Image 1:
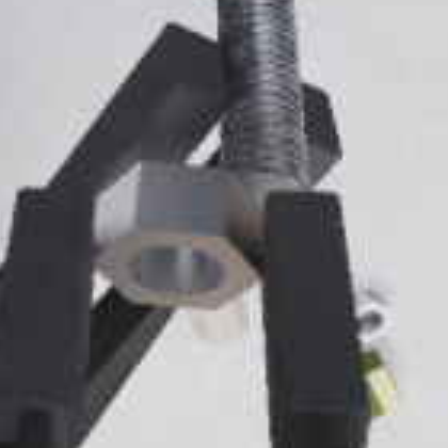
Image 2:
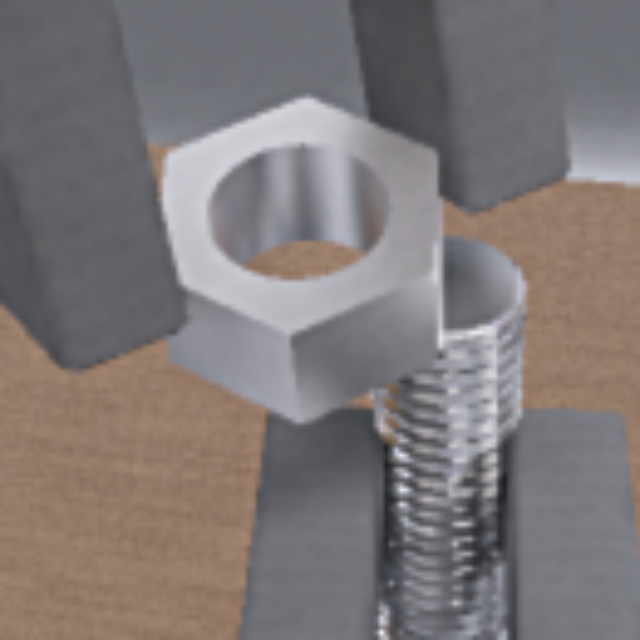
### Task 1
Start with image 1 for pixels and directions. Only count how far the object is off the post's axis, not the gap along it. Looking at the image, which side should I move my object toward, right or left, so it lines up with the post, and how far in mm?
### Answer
Right, 10.8 mm
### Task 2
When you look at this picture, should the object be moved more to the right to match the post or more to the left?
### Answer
right
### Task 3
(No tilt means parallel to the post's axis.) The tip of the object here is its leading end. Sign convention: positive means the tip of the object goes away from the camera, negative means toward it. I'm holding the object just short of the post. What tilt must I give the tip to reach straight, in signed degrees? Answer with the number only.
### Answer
5
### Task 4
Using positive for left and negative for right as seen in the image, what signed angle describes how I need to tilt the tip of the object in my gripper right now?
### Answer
5°
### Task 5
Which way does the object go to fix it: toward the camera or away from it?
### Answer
Away from the camera, 2.3 mm.
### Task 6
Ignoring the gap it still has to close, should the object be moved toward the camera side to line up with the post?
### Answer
No
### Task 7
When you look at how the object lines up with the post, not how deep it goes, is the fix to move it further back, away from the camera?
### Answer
Yes
